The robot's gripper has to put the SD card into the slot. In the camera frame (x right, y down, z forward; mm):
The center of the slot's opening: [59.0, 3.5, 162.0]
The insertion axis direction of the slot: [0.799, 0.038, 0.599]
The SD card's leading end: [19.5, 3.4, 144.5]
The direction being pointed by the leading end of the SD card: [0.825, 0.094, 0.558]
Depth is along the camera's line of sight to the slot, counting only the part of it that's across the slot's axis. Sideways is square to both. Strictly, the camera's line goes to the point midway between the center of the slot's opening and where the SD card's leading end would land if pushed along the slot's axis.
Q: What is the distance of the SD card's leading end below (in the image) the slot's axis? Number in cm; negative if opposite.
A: 0.16
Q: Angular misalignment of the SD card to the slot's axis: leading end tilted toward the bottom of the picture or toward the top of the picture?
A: Down
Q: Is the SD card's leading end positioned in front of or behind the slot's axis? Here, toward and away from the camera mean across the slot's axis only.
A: Behind
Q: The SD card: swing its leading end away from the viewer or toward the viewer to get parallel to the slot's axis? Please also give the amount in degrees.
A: Away, 3°
